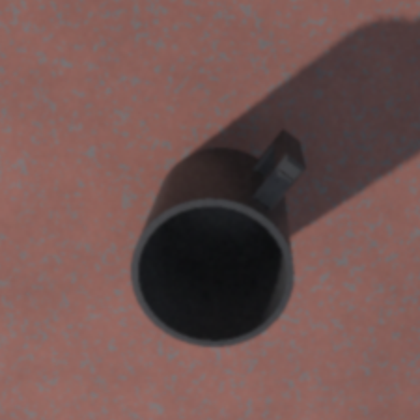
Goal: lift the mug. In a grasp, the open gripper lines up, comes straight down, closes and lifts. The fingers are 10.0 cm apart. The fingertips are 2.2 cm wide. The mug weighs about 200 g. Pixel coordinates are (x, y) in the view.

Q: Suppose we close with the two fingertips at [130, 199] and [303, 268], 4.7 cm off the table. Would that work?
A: Yes.
